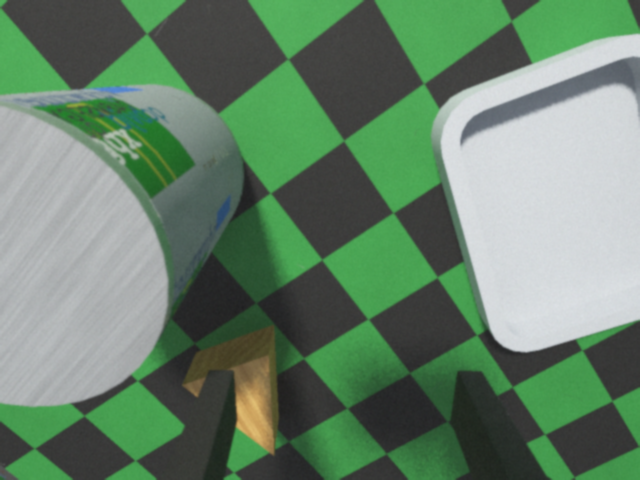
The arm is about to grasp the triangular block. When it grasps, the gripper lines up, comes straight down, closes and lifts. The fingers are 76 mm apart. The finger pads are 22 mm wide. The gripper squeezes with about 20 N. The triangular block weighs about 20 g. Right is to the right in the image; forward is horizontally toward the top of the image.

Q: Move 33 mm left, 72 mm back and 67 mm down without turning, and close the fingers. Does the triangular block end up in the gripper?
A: Yes.
